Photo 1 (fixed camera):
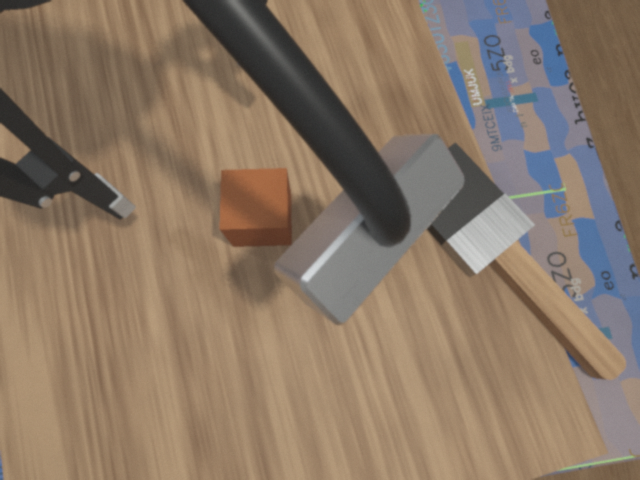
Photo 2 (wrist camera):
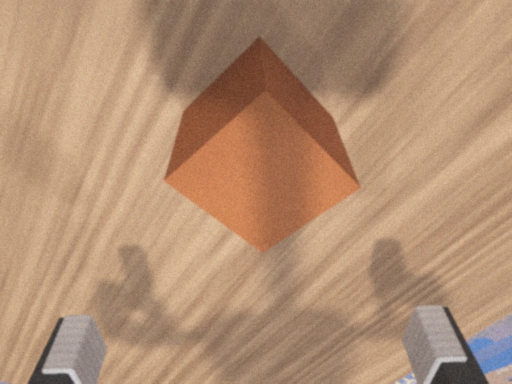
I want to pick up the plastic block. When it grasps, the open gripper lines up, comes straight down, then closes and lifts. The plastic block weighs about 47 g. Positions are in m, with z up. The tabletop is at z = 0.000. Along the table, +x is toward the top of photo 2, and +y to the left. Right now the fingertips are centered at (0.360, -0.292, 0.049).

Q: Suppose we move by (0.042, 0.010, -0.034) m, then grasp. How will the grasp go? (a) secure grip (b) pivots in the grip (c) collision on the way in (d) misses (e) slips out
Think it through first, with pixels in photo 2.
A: Open fingertips: (68, 162) and (373, 155)
Their height above the table: 0.015 m
Way in: clear.
The fingers overlap it by 0.025 m from their tips.
Width at the pads: 0.049 m
Once gripped, the pads press on it about 15° from head-on.
Weight: about 47 g
Center of mass: (261, 144), 0.008 m horizontally from the middle of where it's gripped
The pads can hold that.
Answer: a
